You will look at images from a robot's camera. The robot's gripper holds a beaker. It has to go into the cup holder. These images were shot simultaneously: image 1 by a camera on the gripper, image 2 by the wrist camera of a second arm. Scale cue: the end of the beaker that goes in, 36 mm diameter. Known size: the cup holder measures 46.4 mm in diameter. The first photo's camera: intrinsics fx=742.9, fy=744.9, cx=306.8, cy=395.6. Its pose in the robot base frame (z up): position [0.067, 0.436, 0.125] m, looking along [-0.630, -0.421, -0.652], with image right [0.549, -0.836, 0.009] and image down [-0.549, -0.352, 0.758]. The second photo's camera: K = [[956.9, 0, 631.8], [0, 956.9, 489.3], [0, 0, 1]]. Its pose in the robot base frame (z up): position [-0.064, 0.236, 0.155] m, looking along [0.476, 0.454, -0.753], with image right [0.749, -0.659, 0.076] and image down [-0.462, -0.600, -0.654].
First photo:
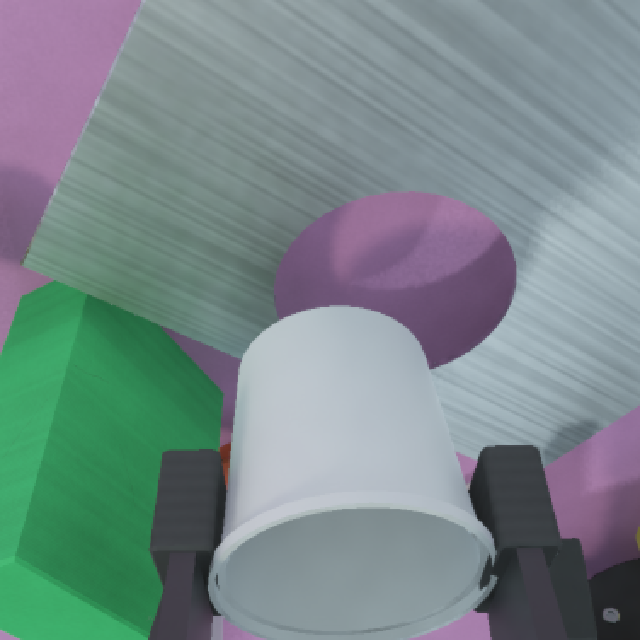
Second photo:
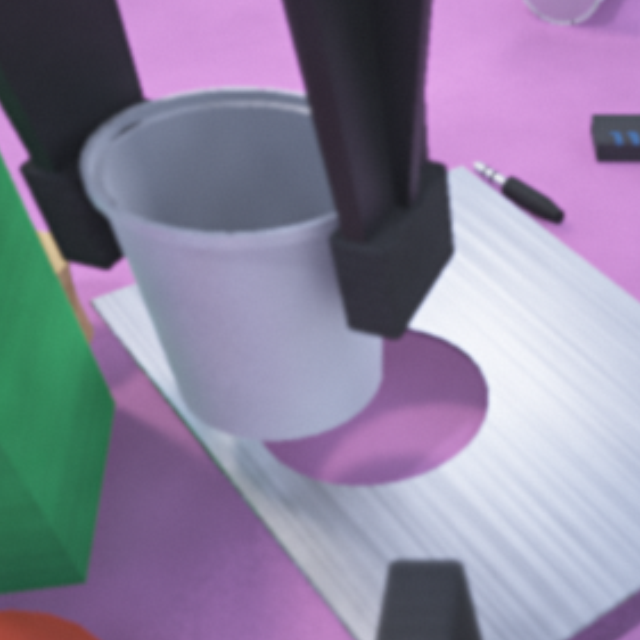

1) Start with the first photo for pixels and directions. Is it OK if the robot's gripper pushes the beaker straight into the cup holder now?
No. Swing the beaker's rear end 2.5° to the left, pivoting on its leading end. Move the beaker 13.0 mm to the right and 8.6 mm toward the viewer. Then guide it straight in.
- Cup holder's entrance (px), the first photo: (394, 295)
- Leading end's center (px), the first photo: (332, 378)
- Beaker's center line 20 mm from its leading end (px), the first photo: (341, 461)
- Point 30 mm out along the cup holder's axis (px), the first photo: (409, 416)
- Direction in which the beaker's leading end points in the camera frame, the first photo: [-0.05, -0.73, 0.68]
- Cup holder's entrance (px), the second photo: (374, 399)
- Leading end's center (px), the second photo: (282, 372)
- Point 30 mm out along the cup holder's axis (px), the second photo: (352, 277)
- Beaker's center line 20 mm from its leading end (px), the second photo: (265, 283)
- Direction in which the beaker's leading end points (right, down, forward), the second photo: [-0.12, 0.67, 0.73]
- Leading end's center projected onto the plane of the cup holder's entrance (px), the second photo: (295, 418)
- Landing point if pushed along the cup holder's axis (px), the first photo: (330, 333)

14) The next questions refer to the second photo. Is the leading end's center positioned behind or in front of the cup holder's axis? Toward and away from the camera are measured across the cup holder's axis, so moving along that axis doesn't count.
In front
